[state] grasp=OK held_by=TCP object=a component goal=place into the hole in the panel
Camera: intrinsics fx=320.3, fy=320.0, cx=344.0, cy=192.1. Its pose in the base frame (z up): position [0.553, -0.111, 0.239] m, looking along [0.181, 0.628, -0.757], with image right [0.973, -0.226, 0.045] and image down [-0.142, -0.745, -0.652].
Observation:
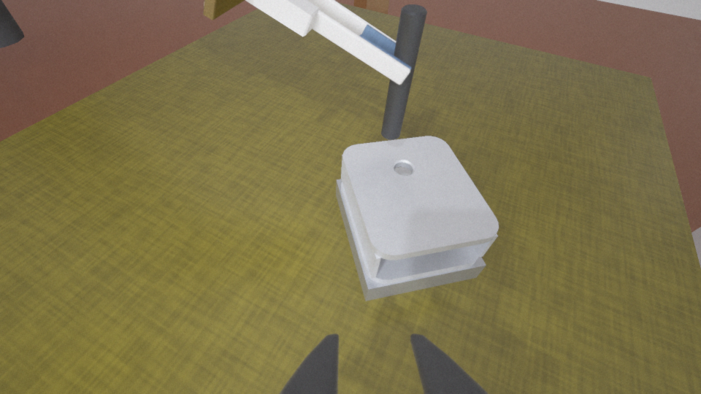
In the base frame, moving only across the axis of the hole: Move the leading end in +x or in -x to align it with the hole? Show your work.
Move right ≈ 15.9 mm, along [0.89, -0.46, 0.00]
Move away from the camera ≈ -12.0 mm, along [0.46, 0.89, 0.00]
x: 15.9 × 0.89 + -12.0 × 0.46 = 8.6 mm
=> +x

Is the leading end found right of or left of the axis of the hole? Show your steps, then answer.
Leading end at (390, 134), hole at (403, 167)
Gap along the axis ≈ 19.7 mm
Pushed straight in, it lands at (386, 153)
Its miss has a component of 19.9 px left
Scale that way ≈ 1.25 px/mm
Offset = 19.9 / 1.25 = 15.9 mm
=> Left

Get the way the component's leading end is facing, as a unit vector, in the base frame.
[0.00, 0.00, -1.00]

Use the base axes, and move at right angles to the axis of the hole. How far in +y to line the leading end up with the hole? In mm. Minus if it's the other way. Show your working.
Move right ≈ 15.9 mm, along [0.89, -0.46, 0.00]
Move away from the camera ≈ -12.0 mm, along [0.46, 0.89, 0.00]
y: 15.9 × -0.46 + -12.0 × 0.89 = -18.0 mm
=> -18.0

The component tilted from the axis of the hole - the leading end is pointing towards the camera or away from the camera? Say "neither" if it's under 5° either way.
neither

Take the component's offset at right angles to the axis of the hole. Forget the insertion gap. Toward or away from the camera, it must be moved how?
Toward the camera
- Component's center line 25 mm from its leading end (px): (395, 107)
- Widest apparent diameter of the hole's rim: 19 px
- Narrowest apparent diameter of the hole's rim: 13 px
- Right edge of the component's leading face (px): (398, 136)
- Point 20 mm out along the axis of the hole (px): (408, 148)
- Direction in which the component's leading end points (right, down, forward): [-0.04, 0.65, 0.76]
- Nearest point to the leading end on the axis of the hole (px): (408, 148)
